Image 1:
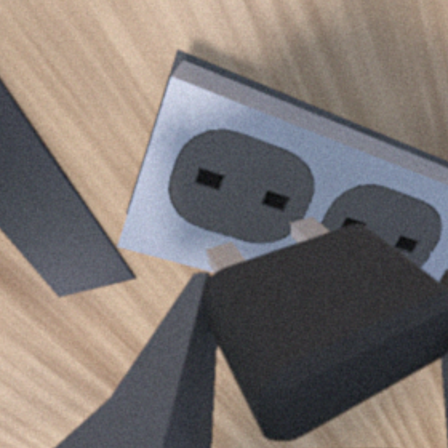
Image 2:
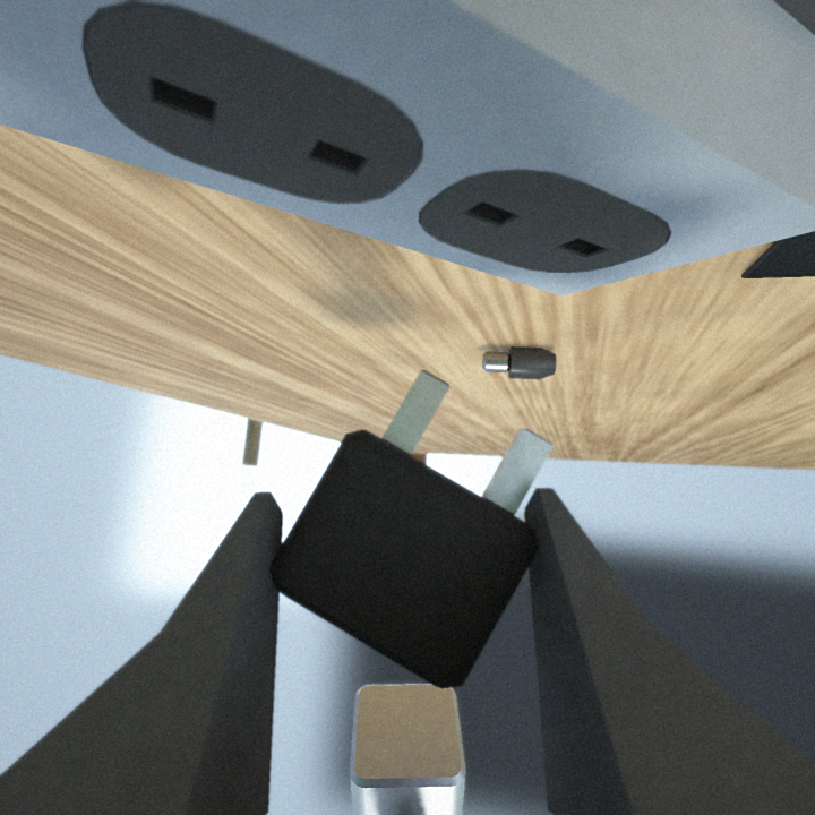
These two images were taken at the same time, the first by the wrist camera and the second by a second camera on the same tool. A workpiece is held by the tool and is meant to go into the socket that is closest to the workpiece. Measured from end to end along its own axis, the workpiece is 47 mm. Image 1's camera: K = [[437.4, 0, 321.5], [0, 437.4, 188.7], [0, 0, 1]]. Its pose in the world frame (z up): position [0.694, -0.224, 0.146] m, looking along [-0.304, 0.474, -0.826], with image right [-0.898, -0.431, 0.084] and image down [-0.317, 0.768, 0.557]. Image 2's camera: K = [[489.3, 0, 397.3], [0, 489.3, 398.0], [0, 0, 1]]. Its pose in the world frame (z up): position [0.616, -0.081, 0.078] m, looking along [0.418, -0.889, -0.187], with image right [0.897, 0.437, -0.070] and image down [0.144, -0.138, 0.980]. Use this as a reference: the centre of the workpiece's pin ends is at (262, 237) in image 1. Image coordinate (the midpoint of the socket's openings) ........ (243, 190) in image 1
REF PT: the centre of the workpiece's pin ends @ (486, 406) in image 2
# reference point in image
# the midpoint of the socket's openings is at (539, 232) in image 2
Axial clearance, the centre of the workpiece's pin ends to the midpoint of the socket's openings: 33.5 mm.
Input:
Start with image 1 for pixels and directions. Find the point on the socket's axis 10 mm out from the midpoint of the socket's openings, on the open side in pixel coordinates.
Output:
(242, 205)

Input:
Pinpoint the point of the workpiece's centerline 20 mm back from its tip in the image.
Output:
(300, 281)

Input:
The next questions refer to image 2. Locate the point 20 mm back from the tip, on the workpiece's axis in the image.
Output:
(434, 498)

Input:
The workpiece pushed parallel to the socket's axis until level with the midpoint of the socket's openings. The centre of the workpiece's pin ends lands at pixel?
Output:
(507, 235)

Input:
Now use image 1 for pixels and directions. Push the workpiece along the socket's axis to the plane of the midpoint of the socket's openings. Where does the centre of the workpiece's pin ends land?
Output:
(259, 180)

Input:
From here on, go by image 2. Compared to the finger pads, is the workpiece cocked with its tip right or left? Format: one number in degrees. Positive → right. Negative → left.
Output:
31

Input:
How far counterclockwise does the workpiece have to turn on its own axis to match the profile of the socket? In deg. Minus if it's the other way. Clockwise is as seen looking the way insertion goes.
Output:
-26

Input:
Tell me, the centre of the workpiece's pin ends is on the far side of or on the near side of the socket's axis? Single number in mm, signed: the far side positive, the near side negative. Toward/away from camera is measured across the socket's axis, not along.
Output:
2

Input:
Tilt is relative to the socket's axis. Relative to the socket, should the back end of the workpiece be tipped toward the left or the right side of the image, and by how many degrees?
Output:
Toward the right side, 22 degrees

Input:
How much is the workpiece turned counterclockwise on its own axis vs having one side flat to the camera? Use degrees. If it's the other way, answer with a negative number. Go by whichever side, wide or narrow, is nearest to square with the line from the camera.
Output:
-7

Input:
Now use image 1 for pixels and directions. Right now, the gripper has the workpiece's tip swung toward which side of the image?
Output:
Left

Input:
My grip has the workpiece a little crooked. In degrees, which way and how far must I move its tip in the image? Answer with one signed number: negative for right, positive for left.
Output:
-22°
